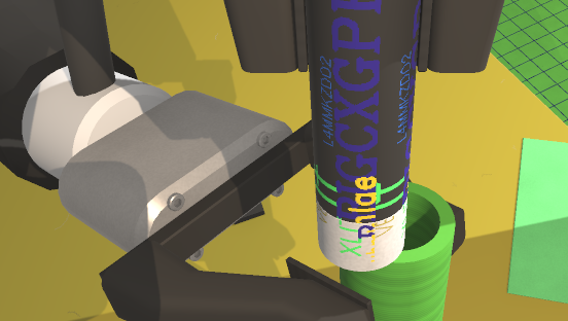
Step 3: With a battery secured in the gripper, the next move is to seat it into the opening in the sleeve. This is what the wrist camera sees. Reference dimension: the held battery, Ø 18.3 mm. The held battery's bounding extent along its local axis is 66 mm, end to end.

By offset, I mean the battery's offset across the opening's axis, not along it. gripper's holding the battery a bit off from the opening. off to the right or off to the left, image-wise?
to the left

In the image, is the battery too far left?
Yes

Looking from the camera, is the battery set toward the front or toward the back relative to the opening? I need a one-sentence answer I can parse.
It is set toward the front.

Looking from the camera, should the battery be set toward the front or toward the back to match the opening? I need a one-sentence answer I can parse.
It should be set toward the back.
